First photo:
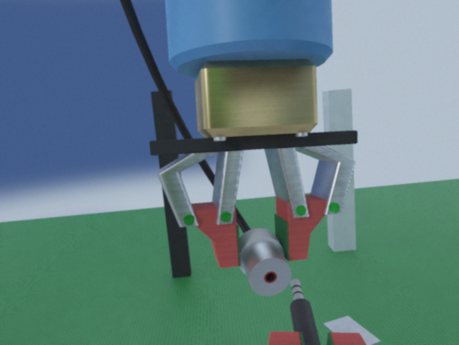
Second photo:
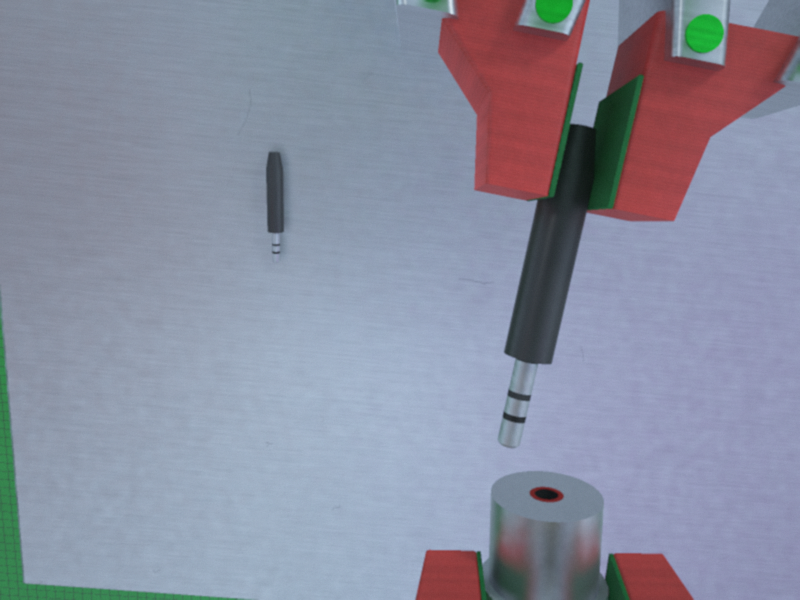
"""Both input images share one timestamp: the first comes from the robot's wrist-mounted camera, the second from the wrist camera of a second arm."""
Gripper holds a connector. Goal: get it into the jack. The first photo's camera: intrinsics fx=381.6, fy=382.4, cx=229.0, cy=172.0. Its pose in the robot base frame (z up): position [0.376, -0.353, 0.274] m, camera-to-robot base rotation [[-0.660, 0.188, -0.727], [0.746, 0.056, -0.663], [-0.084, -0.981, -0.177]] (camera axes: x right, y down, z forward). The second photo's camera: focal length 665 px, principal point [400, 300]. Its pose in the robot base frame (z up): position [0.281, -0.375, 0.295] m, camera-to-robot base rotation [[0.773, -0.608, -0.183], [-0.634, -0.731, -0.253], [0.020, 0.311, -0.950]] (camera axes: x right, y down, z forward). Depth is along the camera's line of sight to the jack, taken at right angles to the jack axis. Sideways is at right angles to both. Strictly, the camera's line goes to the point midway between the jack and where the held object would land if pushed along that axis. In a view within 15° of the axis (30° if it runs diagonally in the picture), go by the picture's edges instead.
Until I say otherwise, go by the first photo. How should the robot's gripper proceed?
Tilt the connector's back end 11° right, pivoting on its tip. Move the connector 7.8 mm left. Then slide it straight in.
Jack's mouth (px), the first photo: [270, 277]
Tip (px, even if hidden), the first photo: [295, 281]
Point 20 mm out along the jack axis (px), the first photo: [285, 308]
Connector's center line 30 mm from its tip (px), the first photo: [307, 342]
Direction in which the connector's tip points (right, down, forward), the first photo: [0.03, -0.36, 0.93]
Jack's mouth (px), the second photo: [546, 494]
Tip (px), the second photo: [507, 445]
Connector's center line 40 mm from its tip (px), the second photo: [566, 186]
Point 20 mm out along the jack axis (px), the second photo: [551, 374]
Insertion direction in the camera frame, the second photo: [0.00, 0.98, 0.17]
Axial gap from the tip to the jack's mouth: 9.7 mm
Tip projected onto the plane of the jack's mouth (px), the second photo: [505, 504]
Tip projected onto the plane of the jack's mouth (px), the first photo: [287, 268]

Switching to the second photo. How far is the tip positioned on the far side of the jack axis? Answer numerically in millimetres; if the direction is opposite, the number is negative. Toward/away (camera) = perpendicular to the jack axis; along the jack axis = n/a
-4.7

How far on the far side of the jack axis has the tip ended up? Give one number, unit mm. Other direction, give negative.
-4.7
